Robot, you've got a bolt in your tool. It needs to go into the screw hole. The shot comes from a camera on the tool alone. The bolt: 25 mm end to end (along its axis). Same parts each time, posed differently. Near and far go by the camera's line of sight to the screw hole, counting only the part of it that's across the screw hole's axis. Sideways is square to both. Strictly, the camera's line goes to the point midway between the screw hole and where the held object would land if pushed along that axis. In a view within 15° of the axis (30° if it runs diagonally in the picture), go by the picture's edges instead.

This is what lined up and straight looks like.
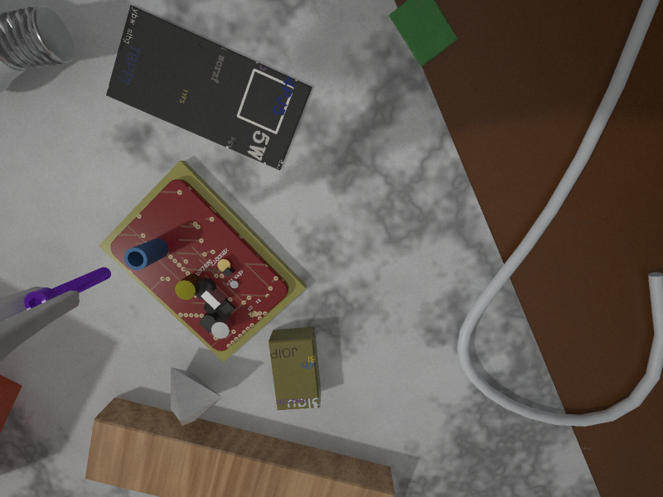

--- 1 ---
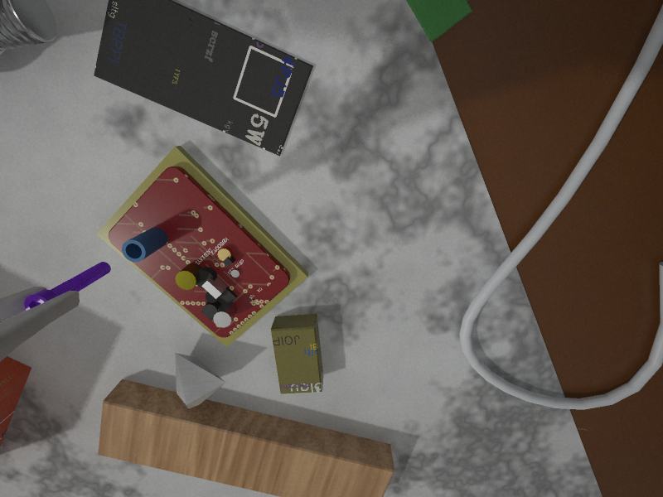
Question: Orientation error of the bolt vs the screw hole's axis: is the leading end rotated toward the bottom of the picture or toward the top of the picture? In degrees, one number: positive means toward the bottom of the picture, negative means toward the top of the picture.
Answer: 0
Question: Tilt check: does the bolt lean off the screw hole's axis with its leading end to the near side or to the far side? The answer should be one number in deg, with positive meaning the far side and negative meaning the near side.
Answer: 0
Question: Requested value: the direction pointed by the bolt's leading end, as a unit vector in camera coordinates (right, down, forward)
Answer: [0.03, -0.31, 0.95]

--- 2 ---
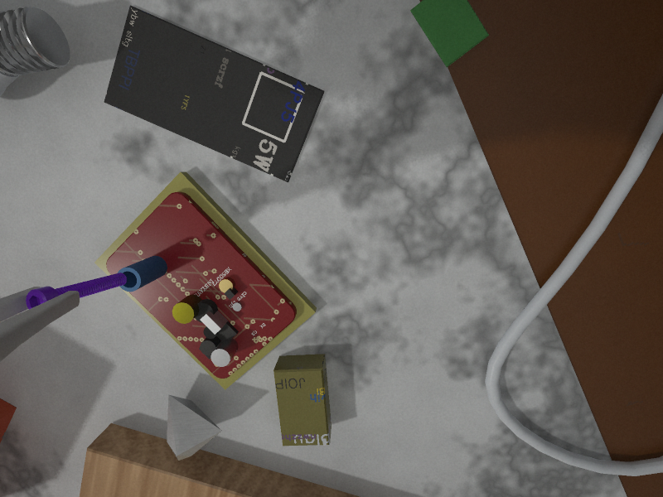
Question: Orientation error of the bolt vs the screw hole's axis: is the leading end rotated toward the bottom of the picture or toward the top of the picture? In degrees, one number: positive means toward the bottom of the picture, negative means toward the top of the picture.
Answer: 7
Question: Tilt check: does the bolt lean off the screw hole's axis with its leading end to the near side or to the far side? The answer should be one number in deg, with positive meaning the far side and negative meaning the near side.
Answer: -7
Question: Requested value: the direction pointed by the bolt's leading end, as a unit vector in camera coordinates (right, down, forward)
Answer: [0.23, -0.13, 0.96]

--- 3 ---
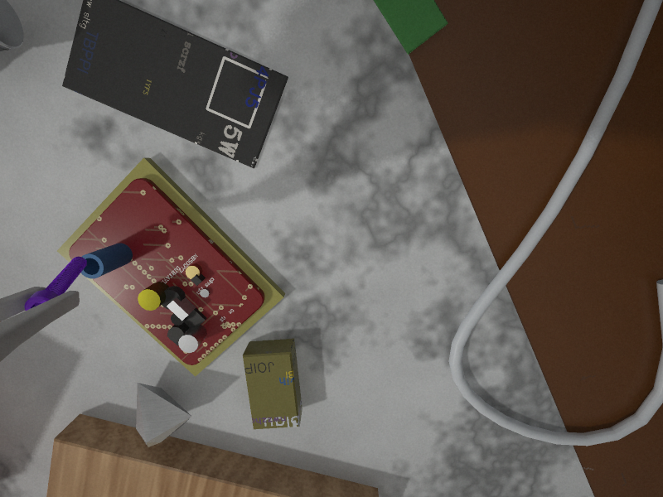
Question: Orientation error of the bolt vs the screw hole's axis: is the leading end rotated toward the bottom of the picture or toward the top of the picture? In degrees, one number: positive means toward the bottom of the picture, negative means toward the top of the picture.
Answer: -16
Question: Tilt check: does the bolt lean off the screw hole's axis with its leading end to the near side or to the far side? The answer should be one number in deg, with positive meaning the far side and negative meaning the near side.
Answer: 11
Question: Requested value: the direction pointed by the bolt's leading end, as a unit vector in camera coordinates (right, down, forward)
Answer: [-0.25, -0.39, 0.89]

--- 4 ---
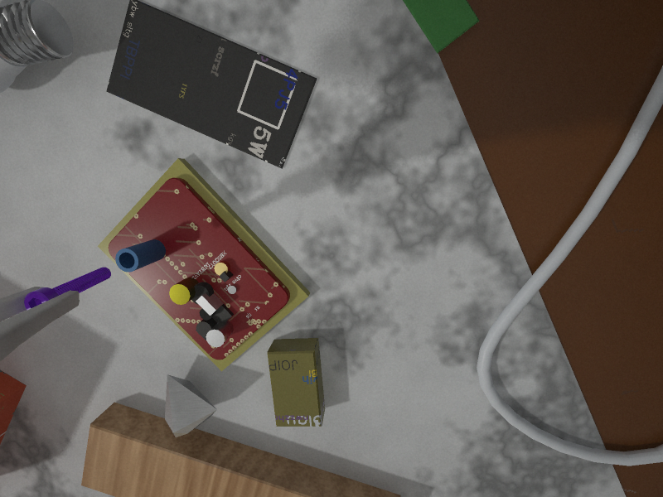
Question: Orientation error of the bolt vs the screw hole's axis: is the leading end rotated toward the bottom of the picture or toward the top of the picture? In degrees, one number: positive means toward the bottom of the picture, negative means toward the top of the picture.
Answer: -2
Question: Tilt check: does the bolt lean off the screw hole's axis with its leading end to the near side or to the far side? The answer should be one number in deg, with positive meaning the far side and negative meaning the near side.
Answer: 4
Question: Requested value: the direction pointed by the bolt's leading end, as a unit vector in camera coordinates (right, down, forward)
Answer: [0.02, -0.21, 0.98]

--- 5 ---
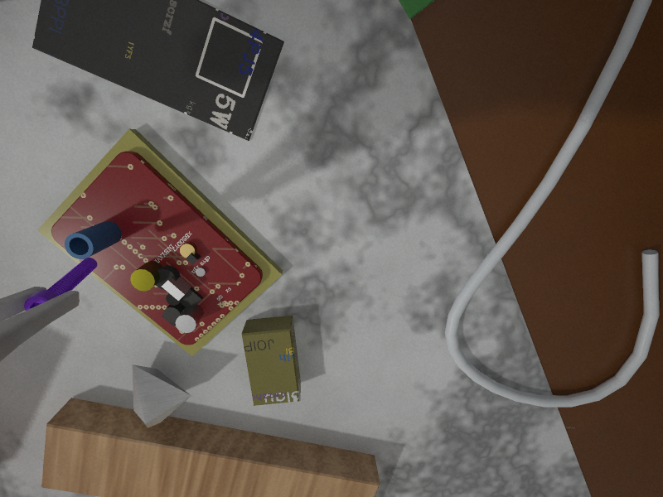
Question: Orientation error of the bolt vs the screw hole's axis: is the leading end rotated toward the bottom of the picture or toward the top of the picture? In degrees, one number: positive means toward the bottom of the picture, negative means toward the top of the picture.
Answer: -7
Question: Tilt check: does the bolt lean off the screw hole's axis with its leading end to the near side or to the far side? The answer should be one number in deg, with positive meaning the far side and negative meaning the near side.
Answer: 2
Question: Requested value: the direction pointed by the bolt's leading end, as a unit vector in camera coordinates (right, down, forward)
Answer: [-0.14, -0.37, 0.92]

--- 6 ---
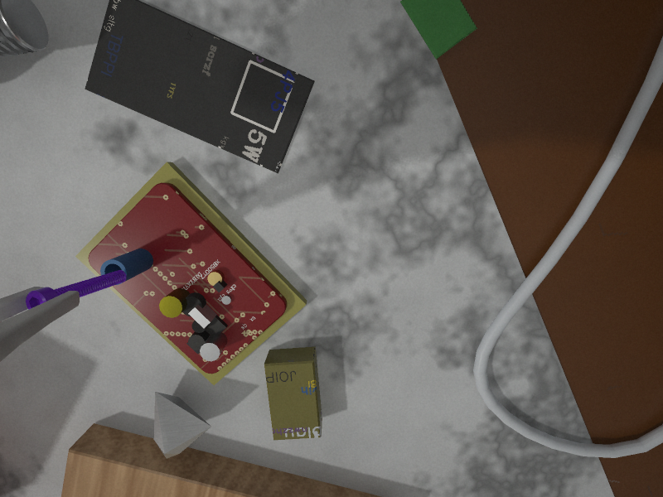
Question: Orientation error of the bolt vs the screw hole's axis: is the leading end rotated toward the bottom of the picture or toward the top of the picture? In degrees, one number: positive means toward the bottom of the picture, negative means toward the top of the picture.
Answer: 6
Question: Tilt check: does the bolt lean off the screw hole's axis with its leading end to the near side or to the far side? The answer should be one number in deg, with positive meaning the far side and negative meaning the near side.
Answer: -11
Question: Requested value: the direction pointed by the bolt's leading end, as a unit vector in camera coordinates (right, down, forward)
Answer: [0.23, -0.17, 0.96]

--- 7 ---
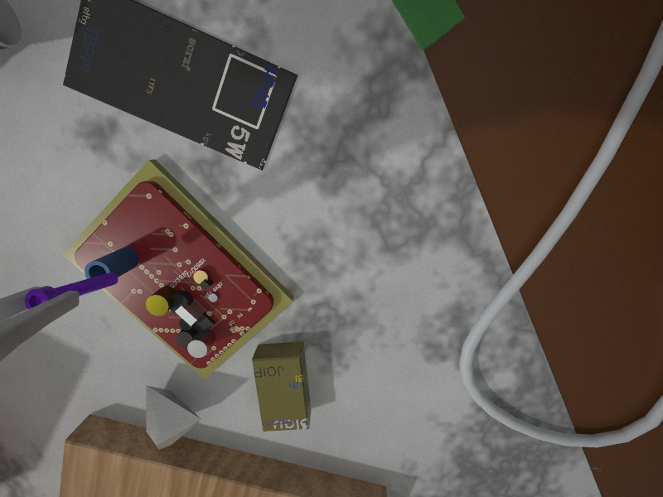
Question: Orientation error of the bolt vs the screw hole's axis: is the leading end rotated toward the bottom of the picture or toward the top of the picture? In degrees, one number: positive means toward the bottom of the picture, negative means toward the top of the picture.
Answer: 9
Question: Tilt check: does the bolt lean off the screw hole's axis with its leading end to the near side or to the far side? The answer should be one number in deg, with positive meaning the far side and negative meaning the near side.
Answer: -1
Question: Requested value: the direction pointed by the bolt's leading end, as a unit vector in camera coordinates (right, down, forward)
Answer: [0.11, -0.12, 0.99]
